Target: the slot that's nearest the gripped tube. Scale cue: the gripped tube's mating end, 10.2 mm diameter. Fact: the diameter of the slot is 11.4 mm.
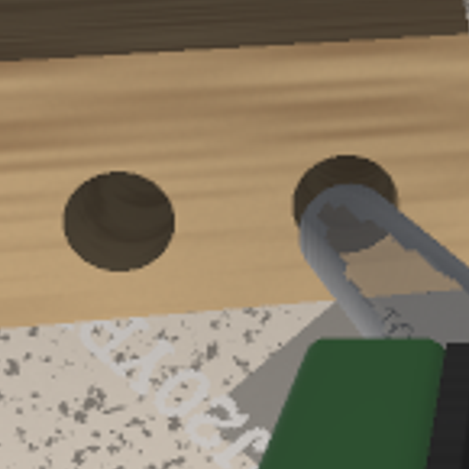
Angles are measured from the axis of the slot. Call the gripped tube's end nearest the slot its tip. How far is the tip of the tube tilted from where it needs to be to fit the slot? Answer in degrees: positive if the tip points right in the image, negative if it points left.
-11°
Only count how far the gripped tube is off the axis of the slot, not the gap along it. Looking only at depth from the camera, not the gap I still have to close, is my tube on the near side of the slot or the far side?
It's on the far side.
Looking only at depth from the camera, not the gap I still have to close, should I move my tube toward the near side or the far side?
Toward the near side.
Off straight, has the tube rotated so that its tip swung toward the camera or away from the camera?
Away from the camera
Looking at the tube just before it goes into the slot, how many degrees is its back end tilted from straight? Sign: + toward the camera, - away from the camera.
+13°
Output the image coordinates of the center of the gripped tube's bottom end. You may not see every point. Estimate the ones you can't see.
[345, 229]
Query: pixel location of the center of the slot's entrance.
[345, 204]
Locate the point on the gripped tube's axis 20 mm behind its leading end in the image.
[386, 272]
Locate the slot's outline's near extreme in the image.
[348, 155]
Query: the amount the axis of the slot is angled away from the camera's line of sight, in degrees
23°
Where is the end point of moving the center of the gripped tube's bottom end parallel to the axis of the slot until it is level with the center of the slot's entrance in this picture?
[346, 212]
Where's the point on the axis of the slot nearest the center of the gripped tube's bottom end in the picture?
[345, 221]
